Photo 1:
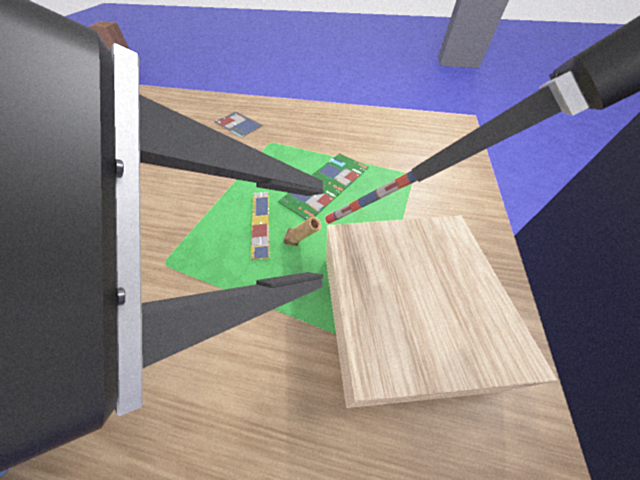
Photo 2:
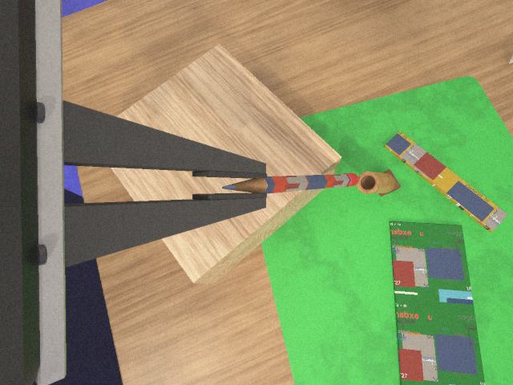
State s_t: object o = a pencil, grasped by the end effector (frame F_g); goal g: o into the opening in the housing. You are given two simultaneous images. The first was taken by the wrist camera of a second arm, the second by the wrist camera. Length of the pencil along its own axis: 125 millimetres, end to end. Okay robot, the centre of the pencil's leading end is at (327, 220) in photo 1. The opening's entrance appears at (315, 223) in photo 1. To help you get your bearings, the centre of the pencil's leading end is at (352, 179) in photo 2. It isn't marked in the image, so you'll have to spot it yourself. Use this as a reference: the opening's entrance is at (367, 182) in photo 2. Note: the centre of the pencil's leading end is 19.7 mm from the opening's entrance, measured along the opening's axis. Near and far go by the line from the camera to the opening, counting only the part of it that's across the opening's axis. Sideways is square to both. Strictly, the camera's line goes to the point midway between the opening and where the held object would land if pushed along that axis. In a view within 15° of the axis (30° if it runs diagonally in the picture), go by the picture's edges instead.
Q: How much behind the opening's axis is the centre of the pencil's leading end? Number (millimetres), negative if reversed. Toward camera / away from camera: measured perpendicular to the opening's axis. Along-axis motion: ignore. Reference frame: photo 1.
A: -2.0
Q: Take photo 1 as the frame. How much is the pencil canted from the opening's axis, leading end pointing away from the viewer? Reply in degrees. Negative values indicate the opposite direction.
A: -2.8
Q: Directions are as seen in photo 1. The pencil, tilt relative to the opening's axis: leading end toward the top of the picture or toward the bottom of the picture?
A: up
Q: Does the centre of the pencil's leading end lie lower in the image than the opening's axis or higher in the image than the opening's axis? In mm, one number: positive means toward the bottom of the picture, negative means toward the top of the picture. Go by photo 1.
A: +3.6
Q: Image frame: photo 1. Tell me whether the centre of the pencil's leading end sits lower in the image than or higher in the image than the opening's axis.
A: lower
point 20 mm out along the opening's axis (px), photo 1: (326, 216)
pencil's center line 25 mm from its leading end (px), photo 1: (345, 211)
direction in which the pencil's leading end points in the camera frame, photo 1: [-0.68, 0.31, 0.66]
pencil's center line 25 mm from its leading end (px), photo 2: (336, 180)
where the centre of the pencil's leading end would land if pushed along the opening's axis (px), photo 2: (362, 180)
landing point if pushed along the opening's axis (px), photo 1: (315, 227)
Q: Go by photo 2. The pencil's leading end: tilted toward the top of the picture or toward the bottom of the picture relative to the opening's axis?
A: up
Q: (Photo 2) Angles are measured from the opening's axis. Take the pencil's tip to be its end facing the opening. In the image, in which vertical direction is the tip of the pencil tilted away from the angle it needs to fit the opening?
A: Up
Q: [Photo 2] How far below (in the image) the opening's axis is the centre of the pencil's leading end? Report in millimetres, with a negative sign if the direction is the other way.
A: -1.9
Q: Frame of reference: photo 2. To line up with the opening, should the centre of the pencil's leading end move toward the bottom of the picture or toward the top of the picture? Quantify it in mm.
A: 1.9 mm down
